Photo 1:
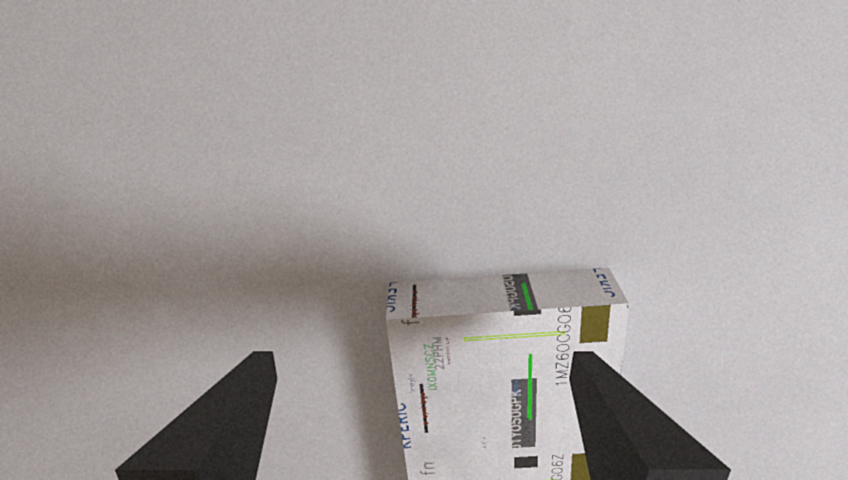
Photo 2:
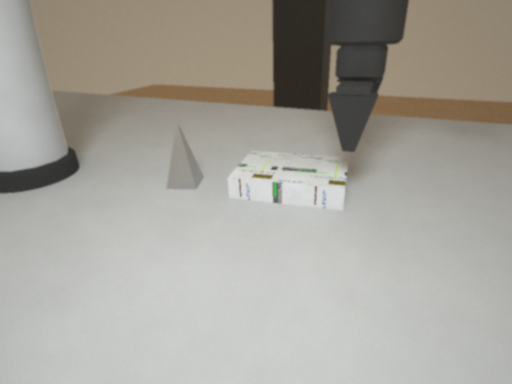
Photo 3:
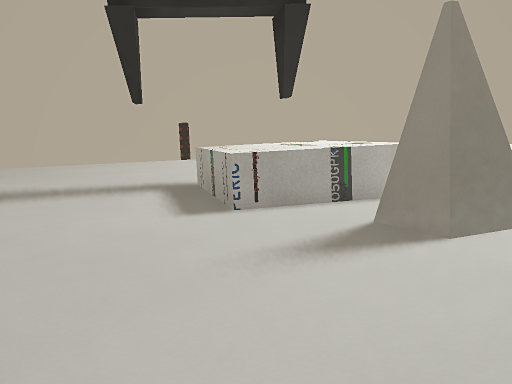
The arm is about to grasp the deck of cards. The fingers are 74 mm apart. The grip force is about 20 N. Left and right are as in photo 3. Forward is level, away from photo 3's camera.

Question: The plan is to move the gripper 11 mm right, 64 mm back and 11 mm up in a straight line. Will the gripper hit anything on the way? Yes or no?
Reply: No
